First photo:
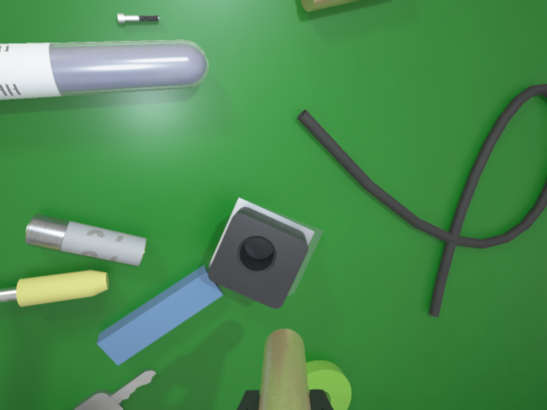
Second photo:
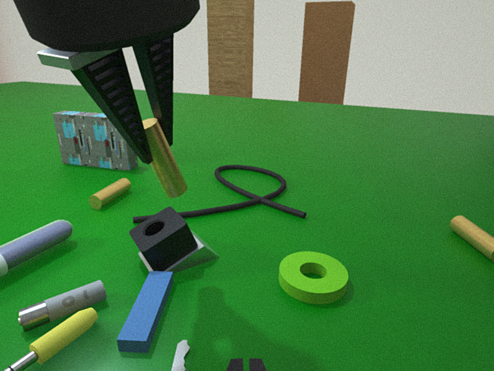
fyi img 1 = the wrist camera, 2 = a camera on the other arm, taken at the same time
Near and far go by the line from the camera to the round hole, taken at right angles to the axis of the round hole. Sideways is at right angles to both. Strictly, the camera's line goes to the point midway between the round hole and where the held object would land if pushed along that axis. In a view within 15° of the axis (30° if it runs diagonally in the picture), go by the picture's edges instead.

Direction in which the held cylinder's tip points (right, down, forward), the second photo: [0.27, 0.79, 0.55]
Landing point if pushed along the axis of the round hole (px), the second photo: (192, 221)
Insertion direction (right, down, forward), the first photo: [0.01, -0.10, 0.99]
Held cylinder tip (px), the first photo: (284, 347)
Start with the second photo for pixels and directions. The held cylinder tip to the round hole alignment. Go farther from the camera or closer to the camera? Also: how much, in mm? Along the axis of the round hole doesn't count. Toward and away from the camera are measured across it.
20 mm farther
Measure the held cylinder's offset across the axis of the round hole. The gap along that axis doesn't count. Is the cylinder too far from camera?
No
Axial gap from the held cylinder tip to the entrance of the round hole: 31 mm
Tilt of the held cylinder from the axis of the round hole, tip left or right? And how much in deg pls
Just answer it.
1° left
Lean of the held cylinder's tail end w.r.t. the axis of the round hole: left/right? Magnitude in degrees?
1° right
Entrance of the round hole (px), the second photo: (153, 227)
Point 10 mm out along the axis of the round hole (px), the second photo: (148, 218)
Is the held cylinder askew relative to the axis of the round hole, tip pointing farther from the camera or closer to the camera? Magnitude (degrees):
1° farther
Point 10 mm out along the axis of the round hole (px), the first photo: (254, 260)
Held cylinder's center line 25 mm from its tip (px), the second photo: (163, 162)
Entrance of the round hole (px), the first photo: (256, 255)
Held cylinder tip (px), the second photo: (176, 190)
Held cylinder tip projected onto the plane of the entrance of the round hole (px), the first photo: (284, 317)
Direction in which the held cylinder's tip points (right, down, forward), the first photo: [0.01, -0.13, 0.99]
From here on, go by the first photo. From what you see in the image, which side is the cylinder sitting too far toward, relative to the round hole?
The right
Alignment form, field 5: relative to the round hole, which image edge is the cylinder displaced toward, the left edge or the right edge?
Right edge
